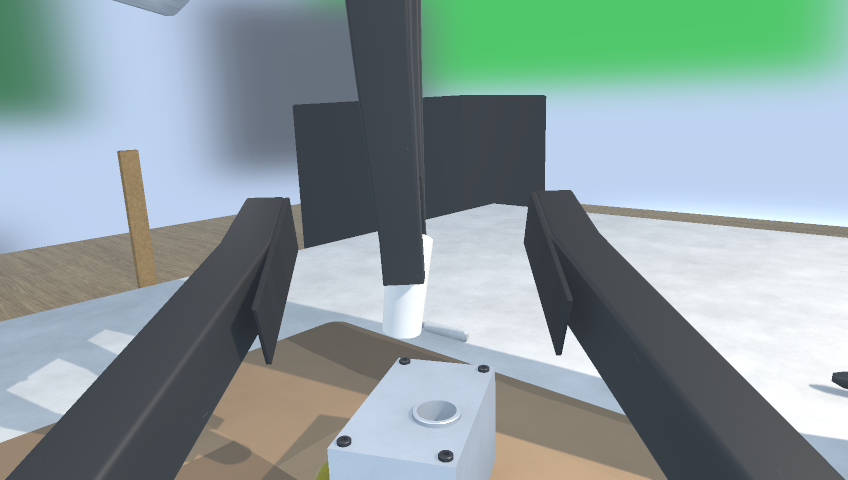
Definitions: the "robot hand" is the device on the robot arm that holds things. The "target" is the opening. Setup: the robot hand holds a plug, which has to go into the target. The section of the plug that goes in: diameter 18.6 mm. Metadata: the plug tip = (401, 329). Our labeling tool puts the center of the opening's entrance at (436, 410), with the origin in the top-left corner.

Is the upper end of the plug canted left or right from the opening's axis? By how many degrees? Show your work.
Lower end at (401, 329)
20 mm back along its center line: (405, 288)
If it were straight, that would be at (399, 286)
The difference has a component of 5.7 px right
At about 2.28 px/mm, that's 5.7 / 2.28 = 2.5 mm
Its upper end leans asin(2.5 / 20) = 7° that way, so its lower end points left
Answer: 7 deg right
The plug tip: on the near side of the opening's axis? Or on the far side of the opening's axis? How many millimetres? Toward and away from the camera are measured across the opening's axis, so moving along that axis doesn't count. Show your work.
Lower end at (401, 329), opening at (436, 410)
Gap along the axis ≈ 42.9 mm
Pushed straight in, it lands at (405, 416)
Its miss has a component of 4.6 px to the near side
Scale that way ≈ 1.1 px/mm
Offset = 4.6 / 1.1 = 4.2 mm
Answer: 4.2 mm to the near side
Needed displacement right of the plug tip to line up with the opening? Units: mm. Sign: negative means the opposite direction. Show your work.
Lower end at (401, 329), opening at (436, 410)
Gap along the axis ≈ 42.9 mm
Pushed straight in, it lands at (405, 416)
Its miss has a component of 31.3 px left
Scale that way ≈ 2.13 px/mm
Offset = 31.3 / 2.13 = 14.7 mm
Answer: 14.7
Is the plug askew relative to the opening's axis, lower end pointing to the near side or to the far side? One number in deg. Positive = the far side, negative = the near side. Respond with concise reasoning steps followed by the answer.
Lower end at (401, 329)
20 mm back along its center line: (405, 288)
If it were straight, that would be at (399, 286)
The difference has a component of 1.1 px to the near side
At about 0.68 px/mm, that's 1.1 / 0.68 = 1.6 mm
Its upper end leans asin(1.6 / 20) = 5° that way, so its lower end points to the far side
Answer: 5
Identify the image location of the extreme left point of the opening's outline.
(416, 411)
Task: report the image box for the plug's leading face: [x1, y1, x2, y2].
[382, 321, 421, 338]
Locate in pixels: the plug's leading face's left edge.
(382, 328)
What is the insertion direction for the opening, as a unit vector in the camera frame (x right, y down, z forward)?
[0.03, 0.97, 0.23]
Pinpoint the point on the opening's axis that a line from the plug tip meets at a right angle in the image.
(434, 324)
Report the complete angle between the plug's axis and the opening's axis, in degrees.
9
